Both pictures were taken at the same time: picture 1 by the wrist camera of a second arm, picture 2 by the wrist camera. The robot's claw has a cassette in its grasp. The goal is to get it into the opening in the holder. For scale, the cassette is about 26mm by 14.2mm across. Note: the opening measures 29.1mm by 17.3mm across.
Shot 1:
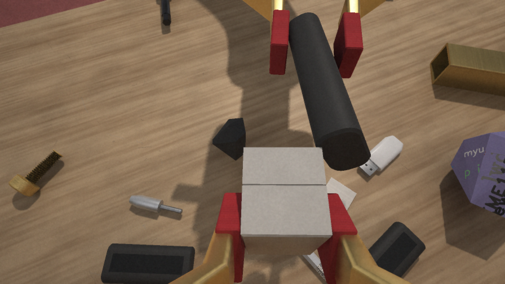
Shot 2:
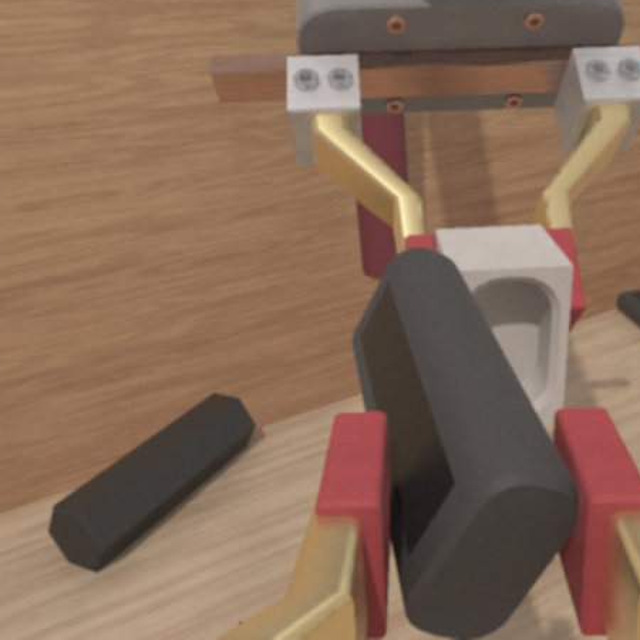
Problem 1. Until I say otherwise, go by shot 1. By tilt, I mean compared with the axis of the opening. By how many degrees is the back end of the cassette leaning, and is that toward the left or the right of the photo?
7°, toward the left.
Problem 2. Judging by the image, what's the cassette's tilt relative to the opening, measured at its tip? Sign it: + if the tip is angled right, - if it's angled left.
7°
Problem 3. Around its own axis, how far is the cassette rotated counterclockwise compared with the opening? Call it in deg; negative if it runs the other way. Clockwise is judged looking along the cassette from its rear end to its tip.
-27
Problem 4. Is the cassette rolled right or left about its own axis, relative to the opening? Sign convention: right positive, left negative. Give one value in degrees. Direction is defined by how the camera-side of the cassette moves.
-27
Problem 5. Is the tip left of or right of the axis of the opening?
right
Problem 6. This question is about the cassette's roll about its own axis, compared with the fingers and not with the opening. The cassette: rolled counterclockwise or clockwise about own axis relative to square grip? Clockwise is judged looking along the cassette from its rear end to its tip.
clockwise
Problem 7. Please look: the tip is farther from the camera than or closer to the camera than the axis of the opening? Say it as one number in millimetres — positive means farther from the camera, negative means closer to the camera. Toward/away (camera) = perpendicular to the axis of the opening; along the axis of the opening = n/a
-7
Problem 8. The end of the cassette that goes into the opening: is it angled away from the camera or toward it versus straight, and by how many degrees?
Toward the camera, 4°
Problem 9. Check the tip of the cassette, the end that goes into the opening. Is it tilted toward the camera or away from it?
Toward the camera
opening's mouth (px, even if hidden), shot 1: [279, 170]
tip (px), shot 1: [345, 153]
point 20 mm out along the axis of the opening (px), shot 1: [277, 123]
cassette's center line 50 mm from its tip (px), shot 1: [312, 53]
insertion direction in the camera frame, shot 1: [-0.02, 0.87, -0.49]
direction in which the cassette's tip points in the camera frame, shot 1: [0.08, 0.82, -0.56]
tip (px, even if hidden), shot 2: [404, 308]
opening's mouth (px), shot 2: [508, 351]
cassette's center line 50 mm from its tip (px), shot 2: [472, 501]
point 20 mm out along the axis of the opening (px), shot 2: [532, 406]
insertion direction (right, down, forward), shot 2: [-0.07, -0.38, 0.92]
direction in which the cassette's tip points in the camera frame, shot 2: [-0.18, -0.45, 0.87]
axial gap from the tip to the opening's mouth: 1 mm
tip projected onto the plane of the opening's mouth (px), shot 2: [404, 305]
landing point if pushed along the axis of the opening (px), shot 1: [345, 157]
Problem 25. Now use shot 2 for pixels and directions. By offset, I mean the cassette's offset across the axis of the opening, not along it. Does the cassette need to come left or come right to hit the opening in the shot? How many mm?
Right, 17 mm
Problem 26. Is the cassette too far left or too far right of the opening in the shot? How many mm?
Left, 17 mm
